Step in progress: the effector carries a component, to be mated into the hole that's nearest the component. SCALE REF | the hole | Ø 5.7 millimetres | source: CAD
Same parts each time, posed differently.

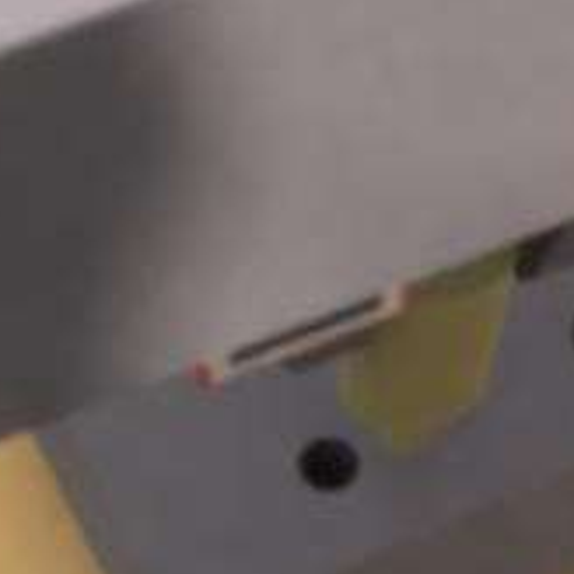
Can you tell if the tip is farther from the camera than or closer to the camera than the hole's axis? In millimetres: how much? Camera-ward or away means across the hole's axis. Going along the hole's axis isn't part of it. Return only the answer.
farther, 3.4 mm
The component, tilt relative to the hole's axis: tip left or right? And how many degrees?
left, 3°
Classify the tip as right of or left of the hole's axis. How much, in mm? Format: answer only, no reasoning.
right, 6.9 mm
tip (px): x=404, y=430
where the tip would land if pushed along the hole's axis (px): x=404, y=437
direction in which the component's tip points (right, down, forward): [-0.01, 0.53, 0.85]

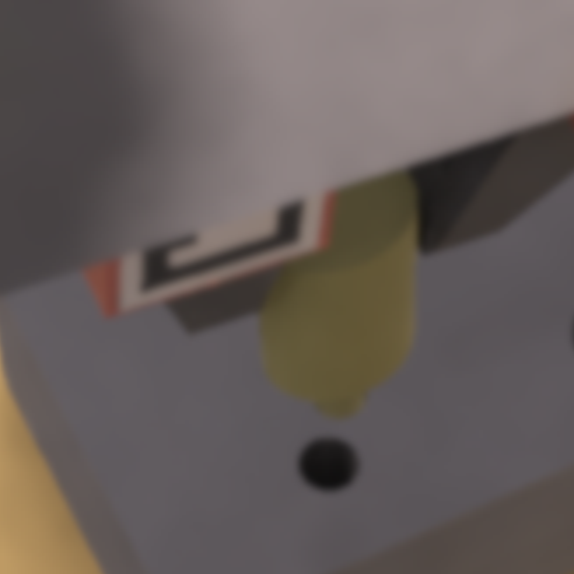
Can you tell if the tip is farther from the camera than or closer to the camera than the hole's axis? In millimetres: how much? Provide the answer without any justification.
farther, 3.2 mm
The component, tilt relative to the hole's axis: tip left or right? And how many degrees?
right, 2°
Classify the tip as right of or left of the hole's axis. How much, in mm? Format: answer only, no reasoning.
right, 0.7 mm
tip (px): x=339, y=395
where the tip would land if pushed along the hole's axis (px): x=337, y=434
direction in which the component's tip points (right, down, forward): [0.08, 0.50, 0.86]

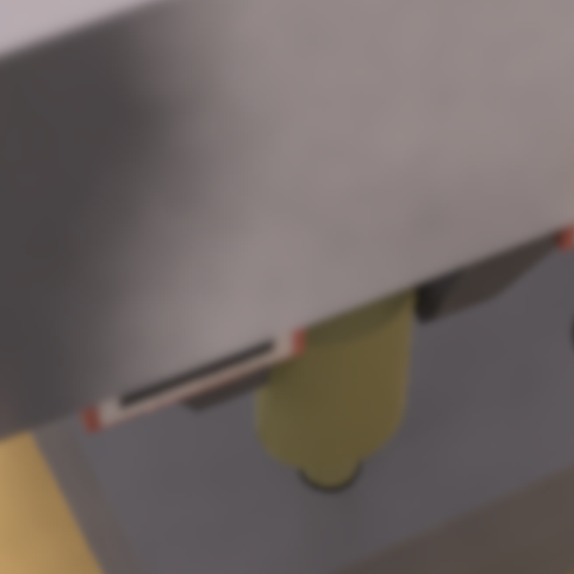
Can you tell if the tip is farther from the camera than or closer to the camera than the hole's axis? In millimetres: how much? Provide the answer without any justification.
0.0 mm
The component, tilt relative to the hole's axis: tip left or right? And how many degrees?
0°
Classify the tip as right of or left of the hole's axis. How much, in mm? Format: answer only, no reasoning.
0.0 mm
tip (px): x=328, y=463
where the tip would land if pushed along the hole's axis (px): x=328, y=464
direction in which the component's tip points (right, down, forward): [0.04, 0.52, 0.85]

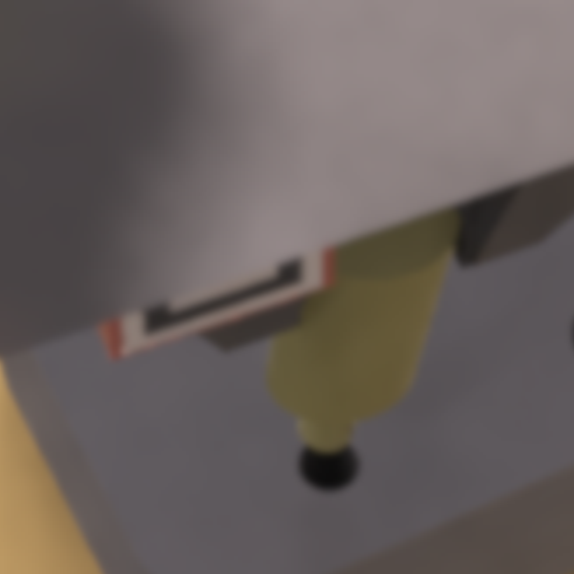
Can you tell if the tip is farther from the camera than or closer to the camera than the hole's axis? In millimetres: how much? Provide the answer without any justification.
farther, 1.2 mm
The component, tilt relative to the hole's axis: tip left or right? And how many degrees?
left, 7°
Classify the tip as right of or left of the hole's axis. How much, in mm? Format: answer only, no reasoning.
left, 0.4 mm
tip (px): x=325, y=428
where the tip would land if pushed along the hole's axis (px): x=324, y=453
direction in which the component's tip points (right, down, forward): [-0.09, 0.57, 0.82]

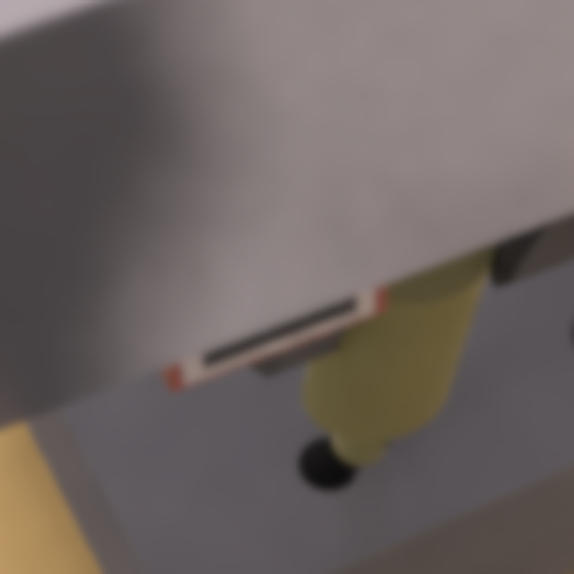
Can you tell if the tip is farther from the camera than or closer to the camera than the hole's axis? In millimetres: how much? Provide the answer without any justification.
farther, 1.5 mm
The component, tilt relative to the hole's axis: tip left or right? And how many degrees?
left, 7°
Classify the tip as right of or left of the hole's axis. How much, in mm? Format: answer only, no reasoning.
right, 2.8 mm
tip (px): x=359, y=442
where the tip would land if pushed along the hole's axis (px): x=359, y=451
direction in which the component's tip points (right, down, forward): [-0.08, 0.56, 0.83]

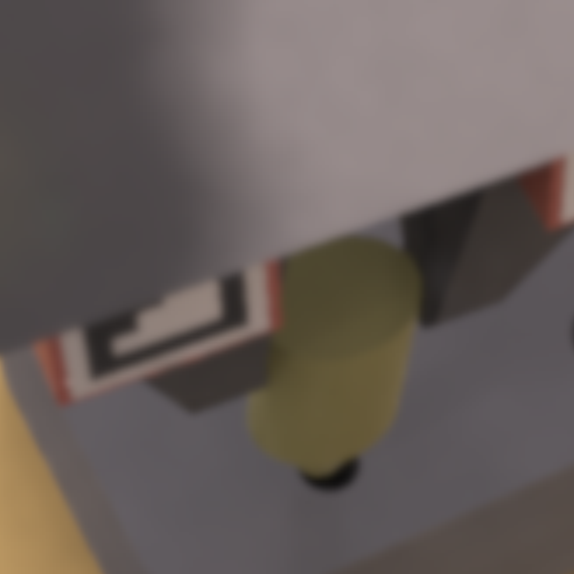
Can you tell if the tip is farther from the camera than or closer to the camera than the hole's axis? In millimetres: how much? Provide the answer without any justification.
closer, 0.3 mm
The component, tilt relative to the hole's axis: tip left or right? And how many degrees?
left, 3°
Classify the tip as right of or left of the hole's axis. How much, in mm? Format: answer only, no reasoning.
left, 1.2 mm
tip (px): x=316, y=450
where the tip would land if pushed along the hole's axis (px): x=315, y=466
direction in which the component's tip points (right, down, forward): [-0.01, 0.45, 0.89]

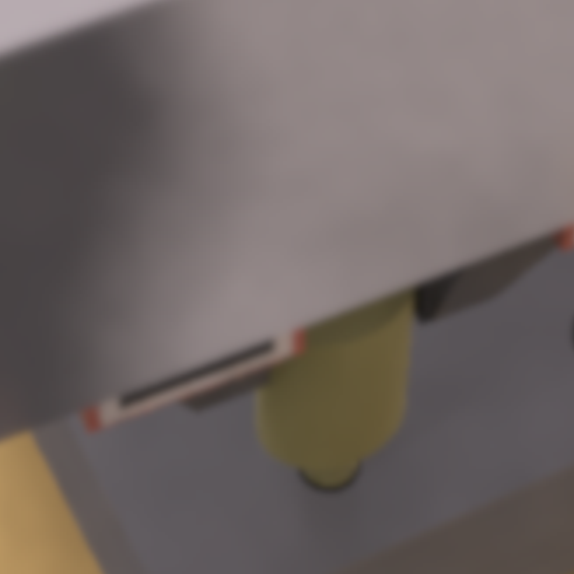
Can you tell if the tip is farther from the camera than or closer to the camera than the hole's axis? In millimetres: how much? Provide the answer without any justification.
0.0 mm
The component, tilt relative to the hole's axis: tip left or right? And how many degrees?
0°
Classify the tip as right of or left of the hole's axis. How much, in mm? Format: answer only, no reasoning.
0.0 mm
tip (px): x=328, y=463
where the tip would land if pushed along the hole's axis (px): x=328, y=464
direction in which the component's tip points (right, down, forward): [0.04, 0.52, 0.85]

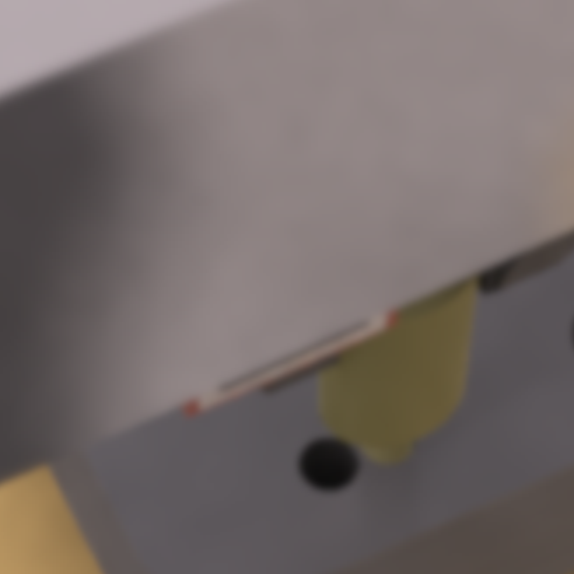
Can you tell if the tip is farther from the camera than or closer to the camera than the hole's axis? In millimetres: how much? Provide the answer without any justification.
farther, 2.2 mm
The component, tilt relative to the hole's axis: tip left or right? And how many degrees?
0°
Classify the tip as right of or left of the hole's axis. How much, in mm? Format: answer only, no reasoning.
right, 5.4 mm
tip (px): x=387, y=441
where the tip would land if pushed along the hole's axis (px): x=387, y=447
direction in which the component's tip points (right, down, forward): [0.04, 0.52, 0.85]
